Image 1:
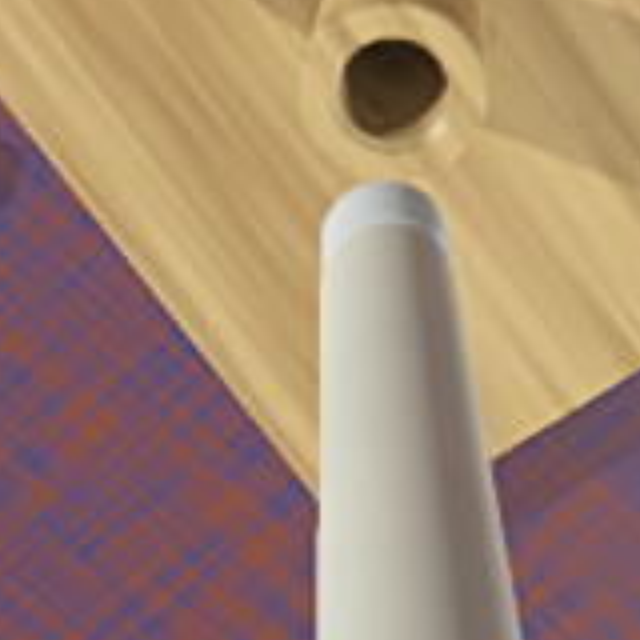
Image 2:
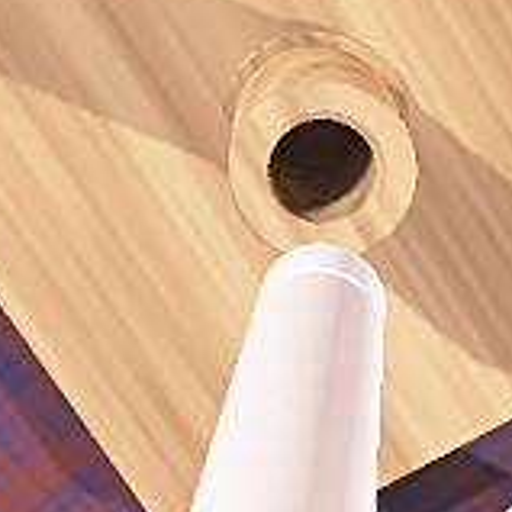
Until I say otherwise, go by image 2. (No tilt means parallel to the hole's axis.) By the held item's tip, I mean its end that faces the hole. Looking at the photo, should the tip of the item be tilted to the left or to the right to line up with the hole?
To the left.
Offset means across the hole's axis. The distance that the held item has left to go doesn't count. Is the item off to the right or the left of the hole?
It's off to the left.
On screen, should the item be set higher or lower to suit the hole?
higher
